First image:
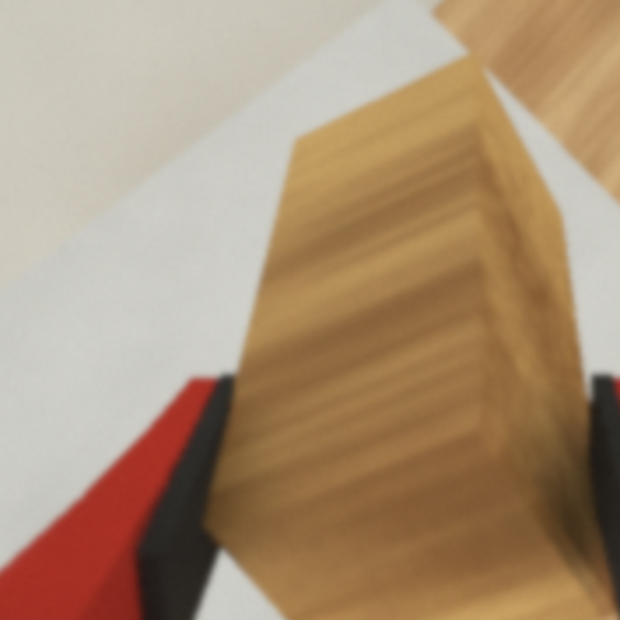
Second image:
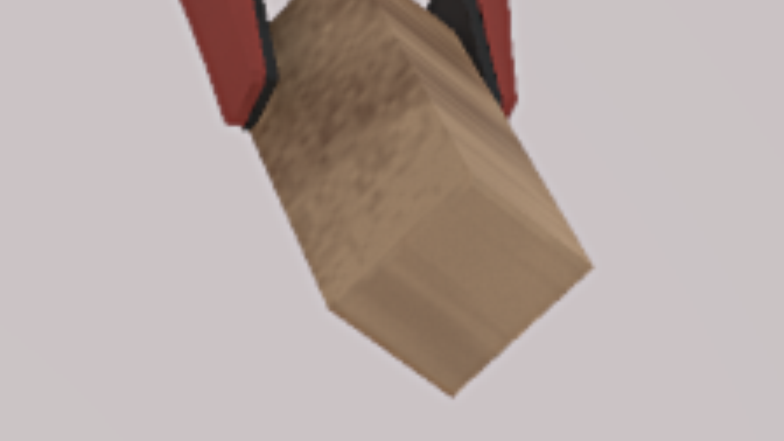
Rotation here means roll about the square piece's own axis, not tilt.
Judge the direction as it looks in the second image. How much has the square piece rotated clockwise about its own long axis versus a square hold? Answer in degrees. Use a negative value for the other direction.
28
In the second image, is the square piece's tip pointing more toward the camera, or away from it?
toward
